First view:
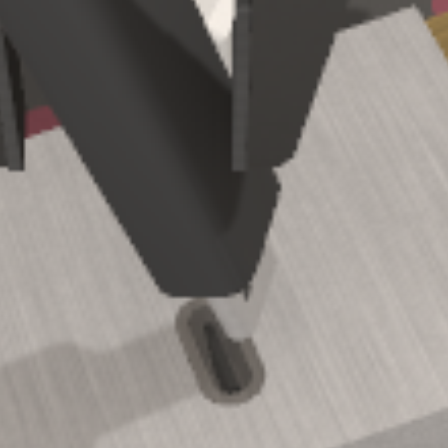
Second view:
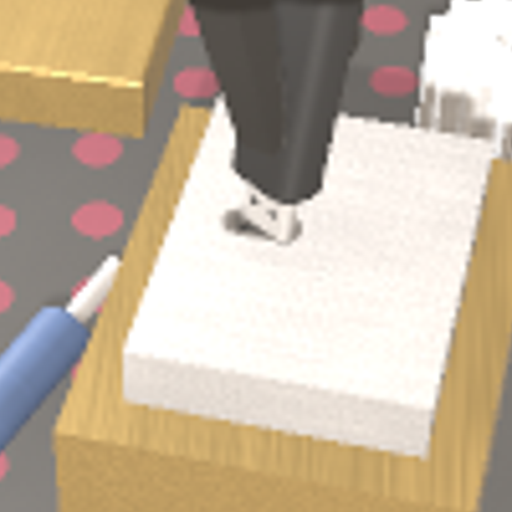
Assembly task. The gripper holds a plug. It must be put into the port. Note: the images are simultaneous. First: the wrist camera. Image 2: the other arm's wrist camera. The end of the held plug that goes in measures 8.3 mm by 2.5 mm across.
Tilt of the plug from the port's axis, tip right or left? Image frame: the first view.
right
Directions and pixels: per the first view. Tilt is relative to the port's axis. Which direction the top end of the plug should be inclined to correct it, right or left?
It should be inclined to the right.
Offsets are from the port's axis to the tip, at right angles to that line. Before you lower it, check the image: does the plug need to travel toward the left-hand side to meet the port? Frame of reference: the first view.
Yes
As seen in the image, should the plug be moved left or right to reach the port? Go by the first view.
Left
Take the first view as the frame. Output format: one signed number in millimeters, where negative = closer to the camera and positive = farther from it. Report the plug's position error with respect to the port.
1.7
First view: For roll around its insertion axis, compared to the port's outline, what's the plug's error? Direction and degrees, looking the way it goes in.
Clockwise 34°
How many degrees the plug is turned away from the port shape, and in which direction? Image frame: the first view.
34° clockwise
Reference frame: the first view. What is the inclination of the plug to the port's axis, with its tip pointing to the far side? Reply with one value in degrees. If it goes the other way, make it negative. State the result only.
-4
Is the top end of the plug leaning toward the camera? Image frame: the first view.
No
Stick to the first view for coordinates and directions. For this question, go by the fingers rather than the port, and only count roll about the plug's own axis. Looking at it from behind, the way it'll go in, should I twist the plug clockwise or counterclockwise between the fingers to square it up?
counterclockwise
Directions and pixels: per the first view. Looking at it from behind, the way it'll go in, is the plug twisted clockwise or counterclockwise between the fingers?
clockwise
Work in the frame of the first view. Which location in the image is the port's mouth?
(219, 349)
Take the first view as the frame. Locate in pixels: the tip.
(252, 297)
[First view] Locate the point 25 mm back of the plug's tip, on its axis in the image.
(125, 58)
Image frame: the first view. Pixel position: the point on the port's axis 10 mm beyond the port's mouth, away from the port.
(201, 265)
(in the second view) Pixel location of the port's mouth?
(262, 225)
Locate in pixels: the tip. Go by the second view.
(266, 226)
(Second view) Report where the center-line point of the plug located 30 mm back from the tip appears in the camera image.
(307, 20)
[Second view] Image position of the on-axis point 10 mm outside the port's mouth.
(265, 168)
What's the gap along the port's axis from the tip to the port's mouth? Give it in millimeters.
3.2 mm
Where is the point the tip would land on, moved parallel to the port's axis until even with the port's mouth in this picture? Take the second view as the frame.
(265, 244)
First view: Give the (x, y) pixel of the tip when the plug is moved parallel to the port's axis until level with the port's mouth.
(257, 323)
